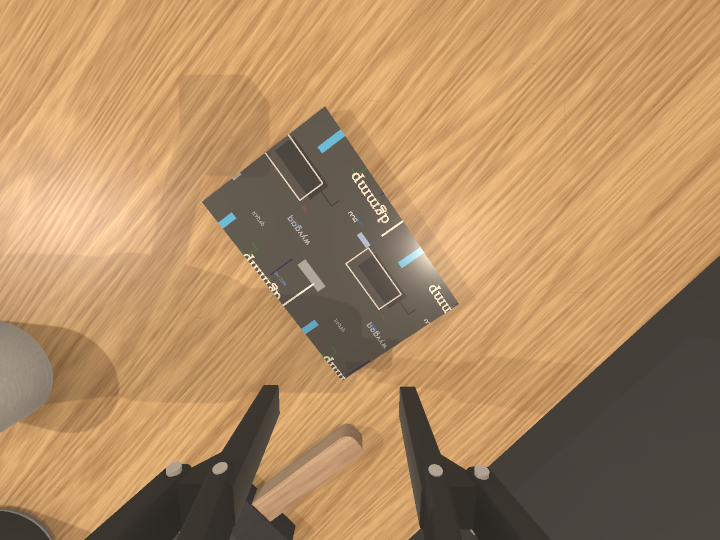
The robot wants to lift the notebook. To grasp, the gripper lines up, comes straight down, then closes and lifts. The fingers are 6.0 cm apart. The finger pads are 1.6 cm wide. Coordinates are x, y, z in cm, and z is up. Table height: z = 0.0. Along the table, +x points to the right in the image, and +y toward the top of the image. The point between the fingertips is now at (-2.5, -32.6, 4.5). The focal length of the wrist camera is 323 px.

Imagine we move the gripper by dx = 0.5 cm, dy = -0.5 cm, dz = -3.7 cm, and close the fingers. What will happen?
It slips out as the fingers close.

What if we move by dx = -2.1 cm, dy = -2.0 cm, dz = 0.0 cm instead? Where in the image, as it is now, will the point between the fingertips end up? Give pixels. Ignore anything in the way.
(299, 435)

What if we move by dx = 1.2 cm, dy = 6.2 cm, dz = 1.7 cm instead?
(363, 289)

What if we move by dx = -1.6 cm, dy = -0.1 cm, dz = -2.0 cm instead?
(313, 381)

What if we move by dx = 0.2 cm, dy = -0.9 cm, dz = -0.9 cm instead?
(345, 406)
